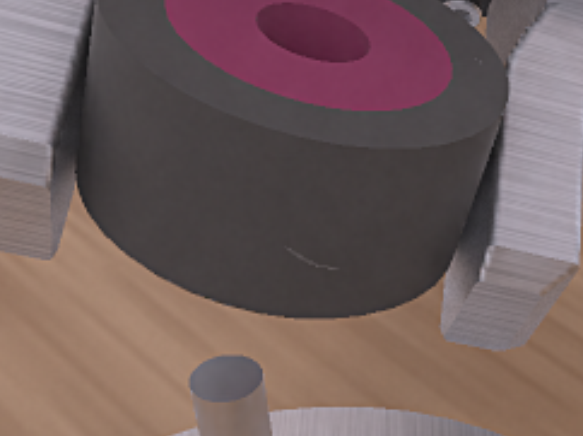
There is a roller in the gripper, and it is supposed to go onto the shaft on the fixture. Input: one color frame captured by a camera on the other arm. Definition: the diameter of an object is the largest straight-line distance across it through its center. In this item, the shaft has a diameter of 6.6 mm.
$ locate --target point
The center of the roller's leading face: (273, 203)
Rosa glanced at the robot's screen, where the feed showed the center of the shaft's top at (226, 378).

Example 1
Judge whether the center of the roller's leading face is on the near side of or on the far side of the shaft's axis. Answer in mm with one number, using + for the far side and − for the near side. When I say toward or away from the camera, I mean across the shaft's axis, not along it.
1.9
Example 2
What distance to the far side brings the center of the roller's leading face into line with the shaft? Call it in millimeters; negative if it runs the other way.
-1.9
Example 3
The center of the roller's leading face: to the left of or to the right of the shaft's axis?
right
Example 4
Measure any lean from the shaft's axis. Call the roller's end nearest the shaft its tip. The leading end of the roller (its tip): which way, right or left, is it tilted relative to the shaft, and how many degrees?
Left, 16°
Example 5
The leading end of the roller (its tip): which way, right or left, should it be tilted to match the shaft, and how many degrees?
Right, 16°
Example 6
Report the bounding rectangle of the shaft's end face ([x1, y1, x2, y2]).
[188, 354, 263, 402]
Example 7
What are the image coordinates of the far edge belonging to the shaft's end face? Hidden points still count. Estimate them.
(223, 355)
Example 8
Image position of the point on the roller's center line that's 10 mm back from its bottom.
(297, 102)
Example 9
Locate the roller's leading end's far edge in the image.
(258, 105)
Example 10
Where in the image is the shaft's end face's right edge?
(262, 372)
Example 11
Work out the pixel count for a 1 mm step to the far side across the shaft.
7.1
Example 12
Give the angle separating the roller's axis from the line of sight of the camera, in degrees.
56
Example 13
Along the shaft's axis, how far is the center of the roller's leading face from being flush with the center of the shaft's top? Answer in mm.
16.7 mm
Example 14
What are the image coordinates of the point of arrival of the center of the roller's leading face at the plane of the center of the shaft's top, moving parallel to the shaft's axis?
(293, 354)
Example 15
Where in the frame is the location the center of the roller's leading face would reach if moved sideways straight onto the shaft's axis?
(199, 225)
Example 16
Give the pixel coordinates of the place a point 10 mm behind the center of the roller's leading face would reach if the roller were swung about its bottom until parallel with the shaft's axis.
(260, 98)
